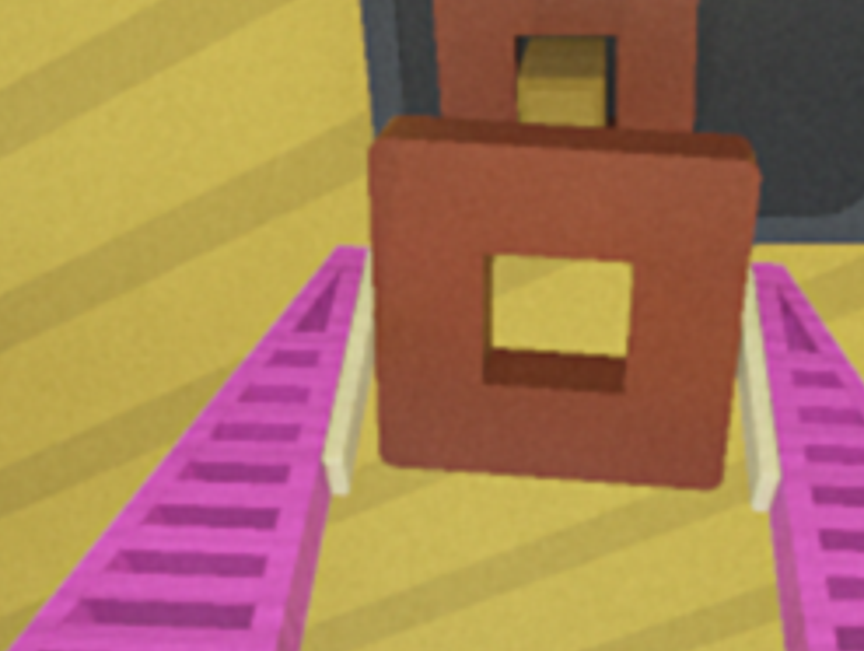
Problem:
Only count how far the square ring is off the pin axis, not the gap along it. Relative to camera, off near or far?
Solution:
Far

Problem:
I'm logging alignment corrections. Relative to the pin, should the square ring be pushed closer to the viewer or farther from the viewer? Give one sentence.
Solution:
It should be pushed closer to the viewer.

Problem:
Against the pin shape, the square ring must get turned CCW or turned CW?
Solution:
CCW

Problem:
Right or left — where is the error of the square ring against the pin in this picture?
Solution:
Right
